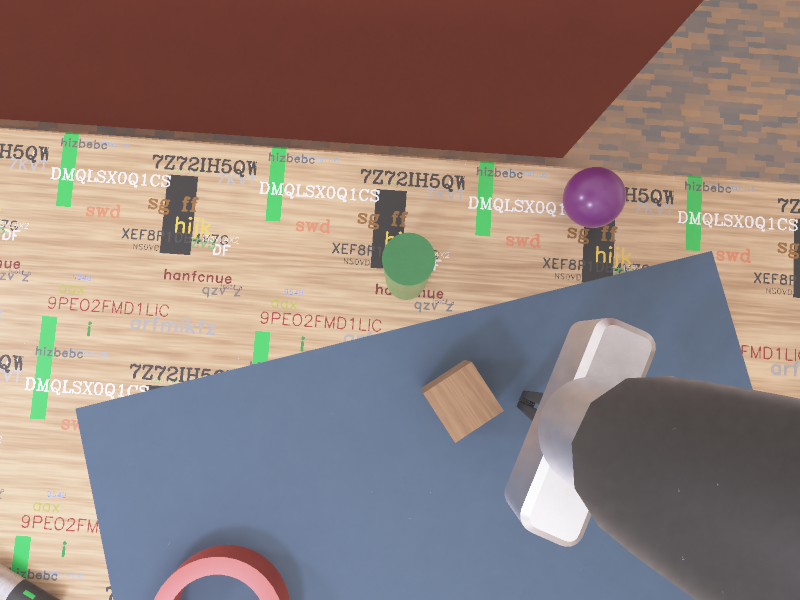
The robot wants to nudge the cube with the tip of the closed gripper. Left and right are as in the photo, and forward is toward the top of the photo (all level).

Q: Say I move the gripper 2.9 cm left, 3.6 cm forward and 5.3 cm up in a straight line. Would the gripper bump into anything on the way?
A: No.
